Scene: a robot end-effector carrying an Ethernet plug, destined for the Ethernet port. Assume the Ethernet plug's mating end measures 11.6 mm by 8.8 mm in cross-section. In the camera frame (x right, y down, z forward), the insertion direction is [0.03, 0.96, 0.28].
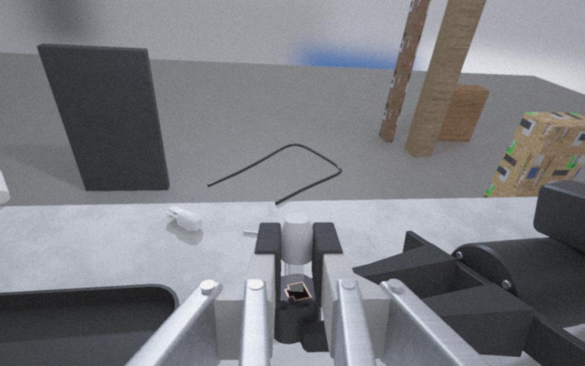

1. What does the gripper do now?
Turn the Ethernet plug 20° anticlockwise, as seen from its back end. Move the Ethernet plug 1.1 mm to the right and 1.2 mm away from the viewer. Then slide it straight in.
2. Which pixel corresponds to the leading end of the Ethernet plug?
(296, 283)
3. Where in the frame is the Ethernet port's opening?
(298, 291)
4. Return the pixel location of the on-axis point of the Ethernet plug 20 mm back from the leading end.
(296, 247)
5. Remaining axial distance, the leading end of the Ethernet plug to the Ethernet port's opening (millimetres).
4.9 mm
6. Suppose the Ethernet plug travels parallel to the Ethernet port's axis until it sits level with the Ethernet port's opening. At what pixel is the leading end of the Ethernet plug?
(296, 292)
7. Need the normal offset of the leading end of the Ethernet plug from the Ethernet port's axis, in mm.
1.6
